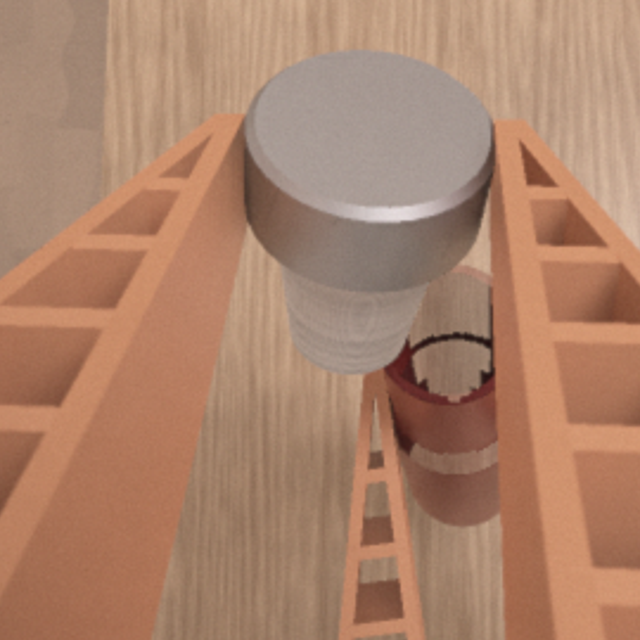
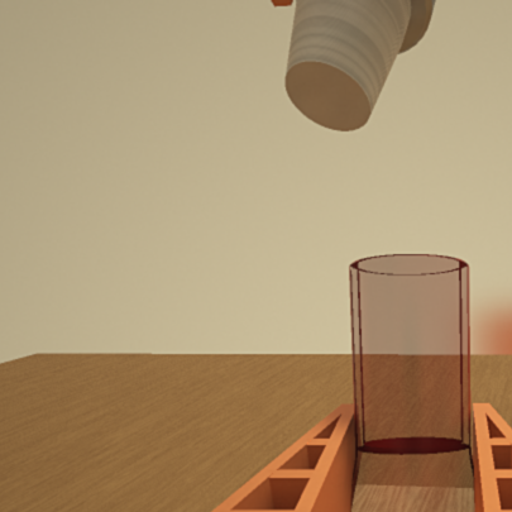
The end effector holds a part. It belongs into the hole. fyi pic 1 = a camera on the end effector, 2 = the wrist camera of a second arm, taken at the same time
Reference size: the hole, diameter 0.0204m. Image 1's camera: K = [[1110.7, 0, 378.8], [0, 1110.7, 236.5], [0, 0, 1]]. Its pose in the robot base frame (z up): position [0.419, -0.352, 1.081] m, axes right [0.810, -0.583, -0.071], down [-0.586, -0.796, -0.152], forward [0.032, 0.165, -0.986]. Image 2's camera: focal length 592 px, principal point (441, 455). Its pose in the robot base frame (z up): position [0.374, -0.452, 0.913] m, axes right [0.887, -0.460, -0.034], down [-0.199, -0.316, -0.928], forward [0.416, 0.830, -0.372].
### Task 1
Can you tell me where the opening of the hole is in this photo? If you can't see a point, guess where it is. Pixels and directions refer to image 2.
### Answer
(409, 265)
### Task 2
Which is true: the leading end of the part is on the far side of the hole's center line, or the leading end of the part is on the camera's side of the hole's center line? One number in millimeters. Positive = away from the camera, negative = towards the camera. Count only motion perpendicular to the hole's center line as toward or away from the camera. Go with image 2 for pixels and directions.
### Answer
-5
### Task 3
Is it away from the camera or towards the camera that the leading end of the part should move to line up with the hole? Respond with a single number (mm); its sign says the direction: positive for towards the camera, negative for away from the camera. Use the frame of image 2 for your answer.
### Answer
-5
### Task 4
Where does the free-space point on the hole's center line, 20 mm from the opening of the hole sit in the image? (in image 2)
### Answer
(406, 157)
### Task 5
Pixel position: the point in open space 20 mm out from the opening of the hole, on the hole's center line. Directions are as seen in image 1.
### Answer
(443, 288)
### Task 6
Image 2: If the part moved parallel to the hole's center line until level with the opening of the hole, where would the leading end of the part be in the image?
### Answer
(334, 260)
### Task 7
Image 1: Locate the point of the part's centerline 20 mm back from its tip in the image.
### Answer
(361, 223)
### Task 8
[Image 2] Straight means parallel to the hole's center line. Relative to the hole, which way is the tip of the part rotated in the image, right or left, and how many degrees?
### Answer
Left, 14.9 degrees
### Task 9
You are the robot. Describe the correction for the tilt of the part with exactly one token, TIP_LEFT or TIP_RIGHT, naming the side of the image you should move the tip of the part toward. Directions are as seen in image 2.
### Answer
TIP_RIGHT
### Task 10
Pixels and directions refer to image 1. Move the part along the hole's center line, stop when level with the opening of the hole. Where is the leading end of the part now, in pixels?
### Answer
(368, 383)
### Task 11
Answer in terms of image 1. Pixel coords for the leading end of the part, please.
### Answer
(348, 327)
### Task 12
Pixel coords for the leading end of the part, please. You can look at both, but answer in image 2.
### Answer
(328, 98)
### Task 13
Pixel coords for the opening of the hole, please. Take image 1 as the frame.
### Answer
(448, 331)
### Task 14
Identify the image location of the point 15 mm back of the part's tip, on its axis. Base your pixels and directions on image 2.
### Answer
(348, 29)
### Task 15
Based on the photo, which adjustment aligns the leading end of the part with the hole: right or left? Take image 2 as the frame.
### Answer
right
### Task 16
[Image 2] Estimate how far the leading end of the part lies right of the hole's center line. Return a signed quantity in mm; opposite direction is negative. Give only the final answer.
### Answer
-14
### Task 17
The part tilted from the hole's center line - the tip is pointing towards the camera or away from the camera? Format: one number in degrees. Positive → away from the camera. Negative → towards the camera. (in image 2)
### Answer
-17.6
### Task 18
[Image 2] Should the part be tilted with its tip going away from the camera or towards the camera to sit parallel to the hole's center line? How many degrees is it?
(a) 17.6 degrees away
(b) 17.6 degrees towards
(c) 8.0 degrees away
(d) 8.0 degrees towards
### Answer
a
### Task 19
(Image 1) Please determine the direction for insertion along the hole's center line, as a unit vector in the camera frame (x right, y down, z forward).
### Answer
[0.09, 0.39, 0.92]
